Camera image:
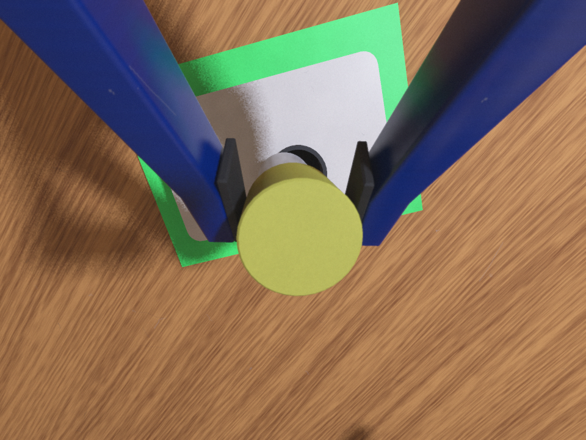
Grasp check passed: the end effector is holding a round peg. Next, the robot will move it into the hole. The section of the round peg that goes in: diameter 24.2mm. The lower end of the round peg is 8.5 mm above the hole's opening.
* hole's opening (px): [298, 175]
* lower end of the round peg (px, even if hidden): [284, 178]
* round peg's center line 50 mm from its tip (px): [291, 208]
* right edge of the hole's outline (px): [323, 175]
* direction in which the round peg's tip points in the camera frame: [-0.08, -0.31, 0.95]
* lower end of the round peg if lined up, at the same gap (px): [298, 178]
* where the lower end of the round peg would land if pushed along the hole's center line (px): [284, 175]
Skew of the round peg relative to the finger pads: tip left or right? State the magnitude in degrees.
left, 5 deg
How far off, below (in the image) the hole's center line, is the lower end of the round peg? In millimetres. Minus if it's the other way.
0
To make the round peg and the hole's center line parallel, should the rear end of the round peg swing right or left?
left
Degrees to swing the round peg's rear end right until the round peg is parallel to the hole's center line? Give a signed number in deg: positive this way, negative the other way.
-4
